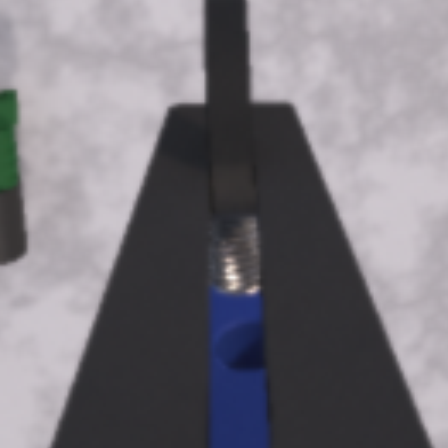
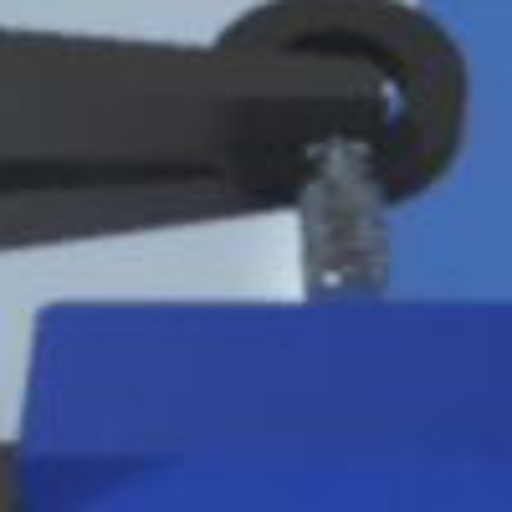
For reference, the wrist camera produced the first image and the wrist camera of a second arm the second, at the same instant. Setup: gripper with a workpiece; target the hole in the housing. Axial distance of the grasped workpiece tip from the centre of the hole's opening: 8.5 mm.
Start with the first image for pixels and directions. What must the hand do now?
Swing the workpiece's back end 4° left and 3° farther from the camera, pivoting on its leading end. Move the workpiece 2.1 mm closer to the camera. Then push it straight in.
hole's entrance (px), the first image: (251, 342)
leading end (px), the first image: (238, 276)
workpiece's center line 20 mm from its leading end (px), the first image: (231, 136)
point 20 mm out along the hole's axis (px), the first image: (232, 205)
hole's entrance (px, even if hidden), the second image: (324, 378)
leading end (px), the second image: (346, 304)
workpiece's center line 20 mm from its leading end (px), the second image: (335, 133)
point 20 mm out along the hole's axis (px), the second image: (322, 205)
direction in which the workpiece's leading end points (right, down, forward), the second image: [0.04, 0.81, -0.59]
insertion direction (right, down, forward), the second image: [0.00, 0.76, -0.65]
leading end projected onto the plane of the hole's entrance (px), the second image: (348, 382)
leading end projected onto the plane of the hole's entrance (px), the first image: (246, 332)
